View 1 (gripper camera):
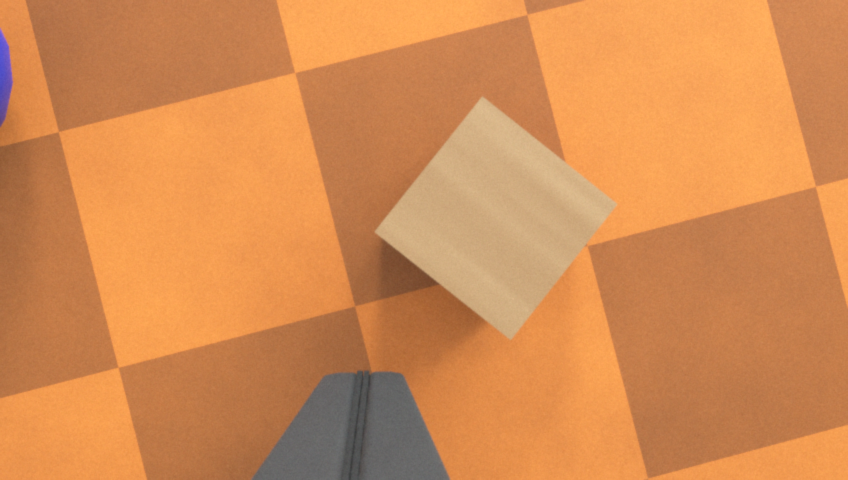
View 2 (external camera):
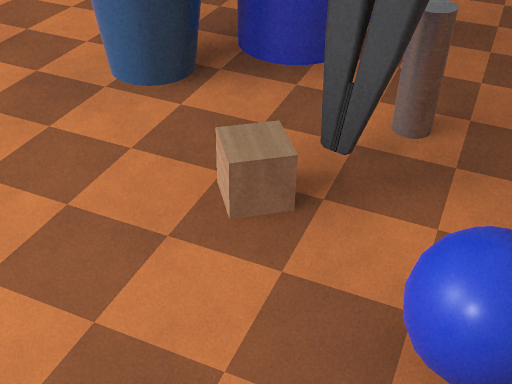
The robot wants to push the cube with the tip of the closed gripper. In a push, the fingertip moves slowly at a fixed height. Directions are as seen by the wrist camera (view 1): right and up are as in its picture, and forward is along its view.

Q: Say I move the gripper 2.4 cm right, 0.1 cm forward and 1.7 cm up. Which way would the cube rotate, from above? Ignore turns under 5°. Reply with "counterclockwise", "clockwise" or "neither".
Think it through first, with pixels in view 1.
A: The push goes from [363, 380] to [483, 296].
In view 1, it goes mostly right.
The center of mass is at [486, 221].
The push's line passes below the center of mass.
Pushing right, below the center of mass, turns it counterclockwise.
Answer: counterclockwise
